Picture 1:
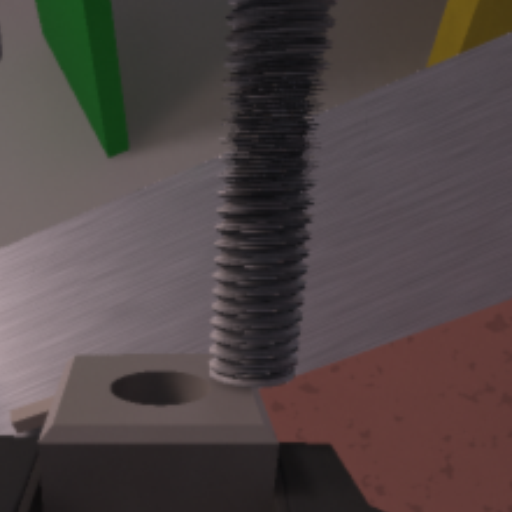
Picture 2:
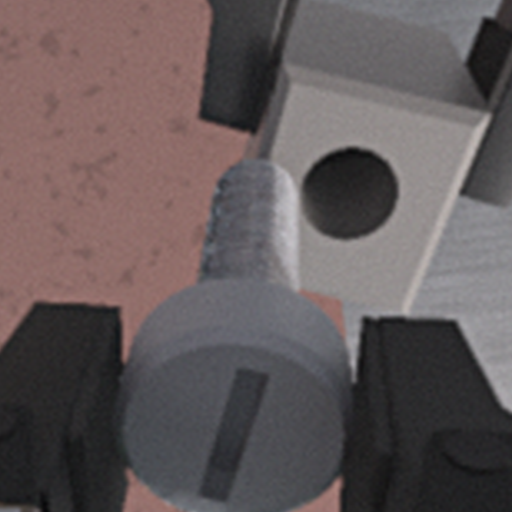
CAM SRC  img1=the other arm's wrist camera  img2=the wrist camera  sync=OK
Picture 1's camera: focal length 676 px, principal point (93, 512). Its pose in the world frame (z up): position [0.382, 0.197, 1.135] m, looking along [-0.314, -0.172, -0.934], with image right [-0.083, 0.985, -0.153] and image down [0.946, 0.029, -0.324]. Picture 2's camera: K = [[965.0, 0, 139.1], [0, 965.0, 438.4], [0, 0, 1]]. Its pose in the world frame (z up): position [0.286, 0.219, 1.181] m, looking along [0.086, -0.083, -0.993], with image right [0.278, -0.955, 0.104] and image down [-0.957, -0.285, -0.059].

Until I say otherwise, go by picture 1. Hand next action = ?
Move the grasped object 12 mm left and 4 mm to the near side. Then guide it straight in.
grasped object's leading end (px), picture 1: (251, 375)
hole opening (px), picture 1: (160, 387)
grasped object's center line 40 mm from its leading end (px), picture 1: (280, 13)
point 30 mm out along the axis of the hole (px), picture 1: (165, 129)
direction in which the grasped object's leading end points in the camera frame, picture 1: [0.04, 0.87, 0.48]
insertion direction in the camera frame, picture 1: [0.03, 0.86, 0.50]
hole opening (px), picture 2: (348, 194)
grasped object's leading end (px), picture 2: (254, 198)
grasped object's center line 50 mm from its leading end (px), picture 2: (235, 398)
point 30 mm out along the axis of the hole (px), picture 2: (359, 293)
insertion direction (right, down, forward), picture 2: [0.13, -0.57, 0.81]
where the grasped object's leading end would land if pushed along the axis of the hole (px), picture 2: (254, 196)
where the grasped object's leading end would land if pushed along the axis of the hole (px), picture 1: (251, 378)
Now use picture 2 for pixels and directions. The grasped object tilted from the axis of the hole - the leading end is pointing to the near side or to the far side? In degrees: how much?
near side, 1 deg
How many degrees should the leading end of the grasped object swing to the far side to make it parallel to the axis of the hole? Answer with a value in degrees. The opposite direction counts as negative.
1
